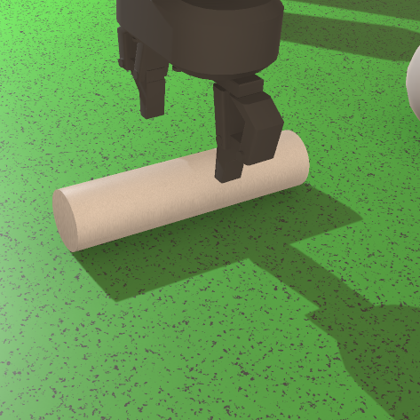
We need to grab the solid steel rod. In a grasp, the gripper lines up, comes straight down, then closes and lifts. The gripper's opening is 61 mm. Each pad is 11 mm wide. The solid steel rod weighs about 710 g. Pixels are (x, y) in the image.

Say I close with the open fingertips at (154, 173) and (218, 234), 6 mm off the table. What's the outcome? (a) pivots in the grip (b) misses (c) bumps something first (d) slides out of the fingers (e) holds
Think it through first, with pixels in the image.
Way in: clear.
The fingers overlap it by 24 mm from their tips.
Width at the pads: 29 mm
Once gripped, the pads press on it head-on.
Weight: about 710 g
Center of mass: (186, 187), 1 mm horizontally from the middle of where it's gripped
The pads can hold that.
Answer: e
